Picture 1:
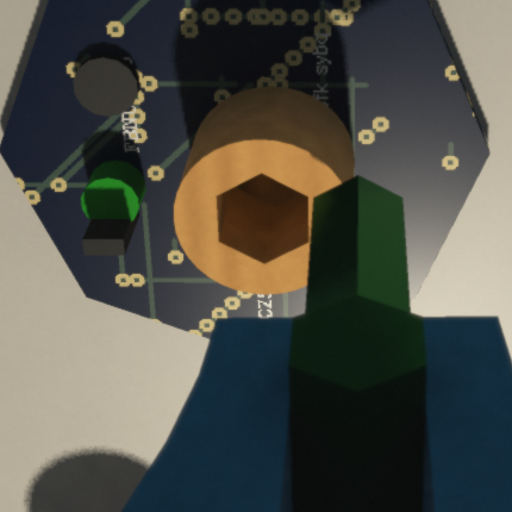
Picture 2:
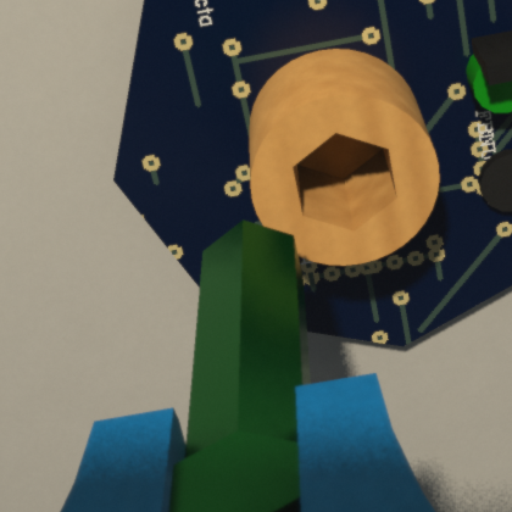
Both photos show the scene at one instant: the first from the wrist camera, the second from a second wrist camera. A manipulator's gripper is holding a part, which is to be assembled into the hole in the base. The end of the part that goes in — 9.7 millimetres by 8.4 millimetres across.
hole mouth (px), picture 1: x=263, y=219
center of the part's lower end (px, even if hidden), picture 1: x=358, y=216
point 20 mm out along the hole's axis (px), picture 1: x=240, y=342
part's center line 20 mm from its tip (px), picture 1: x=357, y=348
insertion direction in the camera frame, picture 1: [-0.01, -0.38, 0.92]
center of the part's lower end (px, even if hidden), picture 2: x=253, y=263
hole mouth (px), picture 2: x=345, y=182
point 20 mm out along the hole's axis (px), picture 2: x=366, y=293
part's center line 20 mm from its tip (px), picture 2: x=252, y=393
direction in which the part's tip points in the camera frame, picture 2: [-0.03, -0.39, 0.92]
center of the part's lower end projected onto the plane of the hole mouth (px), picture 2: x=252, y=234
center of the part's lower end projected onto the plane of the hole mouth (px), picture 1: x=359, y=188
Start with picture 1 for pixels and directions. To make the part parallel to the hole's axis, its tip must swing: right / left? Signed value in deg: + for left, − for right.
-1
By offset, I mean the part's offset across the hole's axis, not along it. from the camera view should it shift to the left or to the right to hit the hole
to the left
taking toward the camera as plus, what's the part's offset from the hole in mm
+4.6 mm
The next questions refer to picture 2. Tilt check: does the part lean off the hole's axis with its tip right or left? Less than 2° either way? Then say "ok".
ok
